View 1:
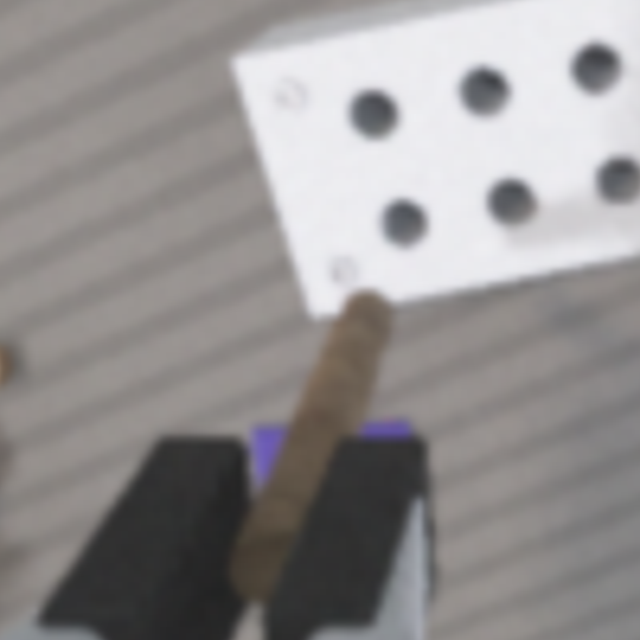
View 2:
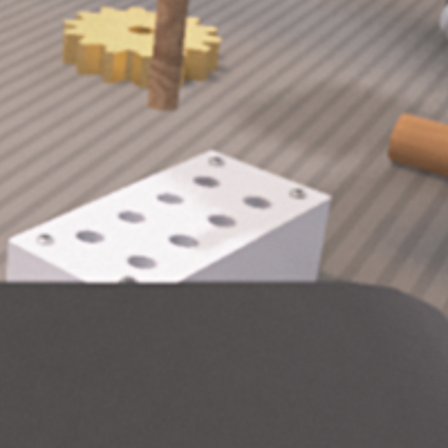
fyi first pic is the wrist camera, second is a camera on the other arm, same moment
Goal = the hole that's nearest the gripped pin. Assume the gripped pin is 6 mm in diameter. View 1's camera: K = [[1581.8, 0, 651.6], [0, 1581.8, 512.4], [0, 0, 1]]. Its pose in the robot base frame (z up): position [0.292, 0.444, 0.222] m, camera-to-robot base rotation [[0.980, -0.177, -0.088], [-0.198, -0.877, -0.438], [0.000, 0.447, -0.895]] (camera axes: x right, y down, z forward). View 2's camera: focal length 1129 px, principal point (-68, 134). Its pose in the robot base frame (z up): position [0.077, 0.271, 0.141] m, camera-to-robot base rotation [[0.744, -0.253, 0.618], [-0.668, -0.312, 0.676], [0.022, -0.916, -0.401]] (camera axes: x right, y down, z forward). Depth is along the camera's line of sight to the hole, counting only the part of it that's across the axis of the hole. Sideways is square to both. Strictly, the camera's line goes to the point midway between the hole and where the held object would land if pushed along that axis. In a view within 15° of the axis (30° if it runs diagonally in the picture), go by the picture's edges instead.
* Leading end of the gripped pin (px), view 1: (367, 314)
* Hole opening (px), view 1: (404, 224)
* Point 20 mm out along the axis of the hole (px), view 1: (380, 273)
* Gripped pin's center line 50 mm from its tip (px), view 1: (313, 463)
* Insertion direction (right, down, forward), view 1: [0.00, -0.45, 0.89]
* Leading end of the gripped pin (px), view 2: (162, 107)
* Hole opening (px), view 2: (142, 261)
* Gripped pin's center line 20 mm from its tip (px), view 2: (172, 6)
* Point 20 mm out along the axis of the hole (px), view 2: (151, 174)
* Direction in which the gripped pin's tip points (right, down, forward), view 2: [-0.04, 0.96, 0.28]
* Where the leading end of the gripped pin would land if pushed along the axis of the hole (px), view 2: (145, 260)
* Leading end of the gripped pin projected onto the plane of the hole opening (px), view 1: (410, 224)

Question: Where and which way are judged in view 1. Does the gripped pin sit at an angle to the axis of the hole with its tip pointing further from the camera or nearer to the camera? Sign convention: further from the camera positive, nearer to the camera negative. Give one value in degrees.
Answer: 7

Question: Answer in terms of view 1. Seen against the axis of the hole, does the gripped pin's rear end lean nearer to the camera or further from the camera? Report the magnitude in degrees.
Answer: Nearer, 7 degrees

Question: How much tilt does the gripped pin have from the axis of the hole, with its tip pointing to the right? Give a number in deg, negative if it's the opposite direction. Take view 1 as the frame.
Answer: -1
